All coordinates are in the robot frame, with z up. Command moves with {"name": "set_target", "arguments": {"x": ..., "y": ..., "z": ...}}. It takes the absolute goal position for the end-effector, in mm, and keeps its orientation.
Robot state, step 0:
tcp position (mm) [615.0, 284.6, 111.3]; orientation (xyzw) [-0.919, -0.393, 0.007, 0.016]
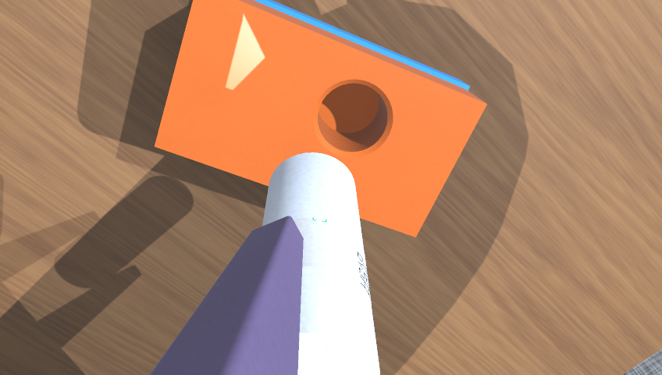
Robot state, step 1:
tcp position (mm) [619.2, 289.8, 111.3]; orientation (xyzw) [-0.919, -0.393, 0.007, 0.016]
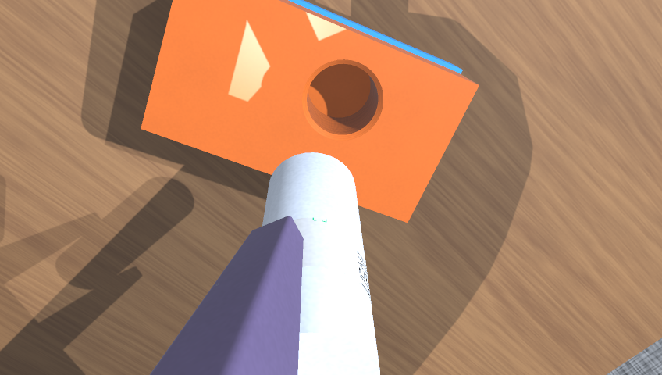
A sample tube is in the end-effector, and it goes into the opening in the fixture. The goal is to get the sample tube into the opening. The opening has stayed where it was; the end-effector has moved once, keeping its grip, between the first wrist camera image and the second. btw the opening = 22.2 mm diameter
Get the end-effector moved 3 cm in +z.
{"name": "set_target", "arguments": {"x": 619.2, "y": 289.8, "z": 141.3}}

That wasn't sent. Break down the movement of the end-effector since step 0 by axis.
[4.2, 5.2, 0.0]

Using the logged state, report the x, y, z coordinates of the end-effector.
[619.2, 289.8, 111.3]
